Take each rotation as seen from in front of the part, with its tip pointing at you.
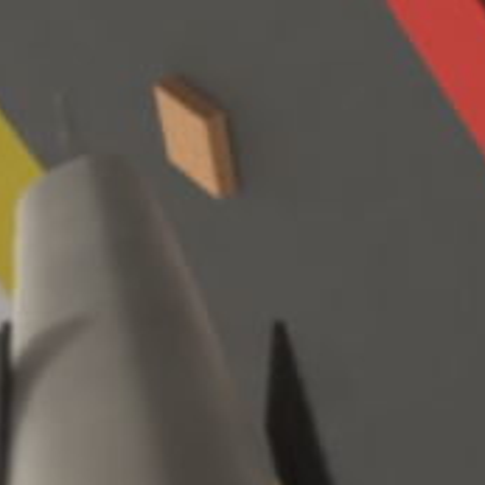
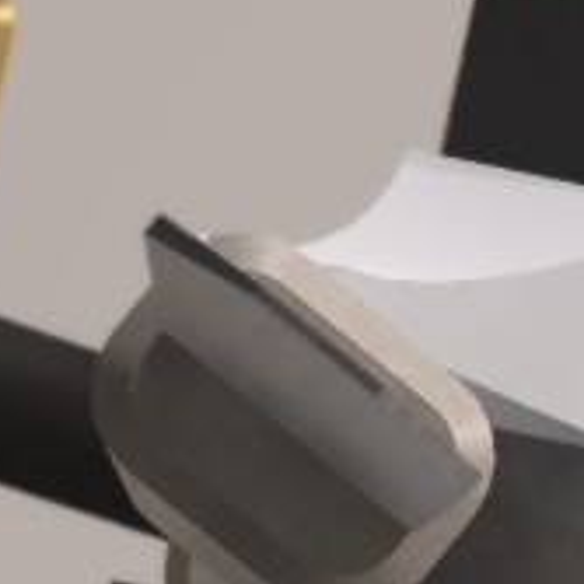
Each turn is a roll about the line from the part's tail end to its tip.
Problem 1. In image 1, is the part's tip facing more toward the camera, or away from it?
away

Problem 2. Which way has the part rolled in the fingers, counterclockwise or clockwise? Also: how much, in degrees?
clockwise, 26°
